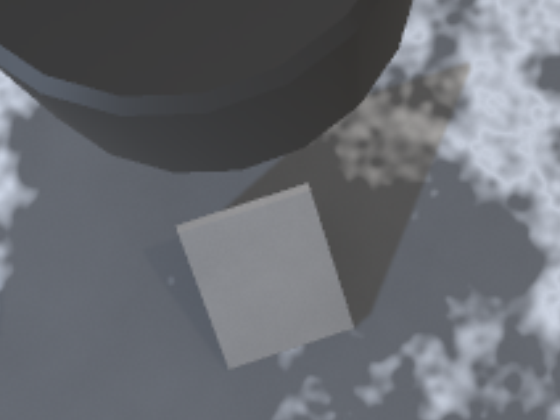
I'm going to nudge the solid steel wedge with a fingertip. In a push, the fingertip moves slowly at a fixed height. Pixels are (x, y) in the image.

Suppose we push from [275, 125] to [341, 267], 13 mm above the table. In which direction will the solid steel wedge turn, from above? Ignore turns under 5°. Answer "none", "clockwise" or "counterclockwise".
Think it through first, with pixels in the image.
In the image, it goes mostly down.
The center of mass is at [263, 261].
The push's line passes right of the center of mass.
Pushing down, right of the center of mass, turns it clockwise.
Answer: clockwise
